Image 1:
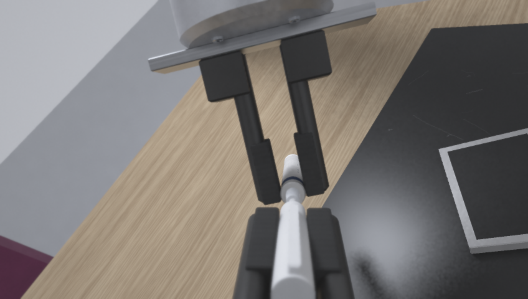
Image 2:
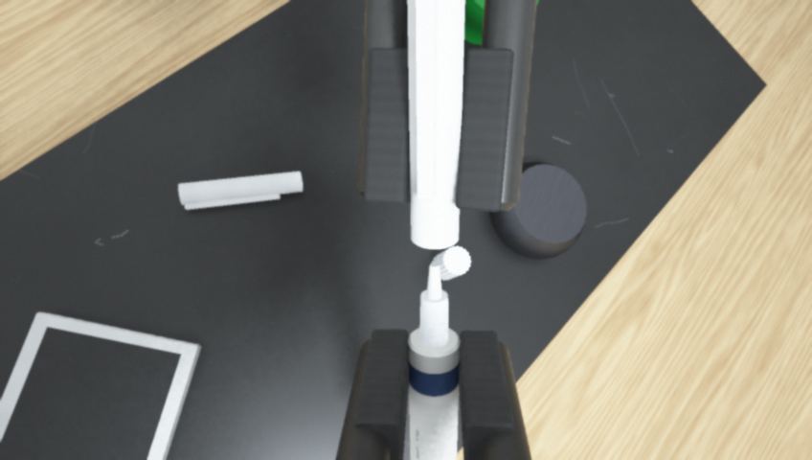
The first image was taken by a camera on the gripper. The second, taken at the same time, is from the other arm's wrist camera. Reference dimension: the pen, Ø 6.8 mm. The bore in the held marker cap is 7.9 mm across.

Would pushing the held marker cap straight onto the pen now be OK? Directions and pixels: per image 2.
Yes. It's lined up and straight, so push it straight on.
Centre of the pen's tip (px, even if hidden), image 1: [292, 207]
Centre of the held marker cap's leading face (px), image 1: [292, 212]
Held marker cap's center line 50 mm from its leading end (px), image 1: [292, 281]
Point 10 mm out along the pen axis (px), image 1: [292, 216]
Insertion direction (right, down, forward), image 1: [0.08, -0.15, 0.99]
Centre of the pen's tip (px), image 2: [434, 265]
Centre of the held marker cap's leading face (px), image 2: [434, 239]
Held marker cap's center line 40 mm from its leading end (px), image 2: [435, 40]
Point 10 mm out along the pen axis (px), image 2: [434, 223]
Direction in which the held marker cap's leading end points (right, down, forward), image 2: [0.01, 0.91, 0.41]
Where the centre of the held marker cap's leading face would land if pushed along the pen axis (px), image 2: [434, 265]
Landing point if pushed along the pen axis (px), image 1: [292, 207]
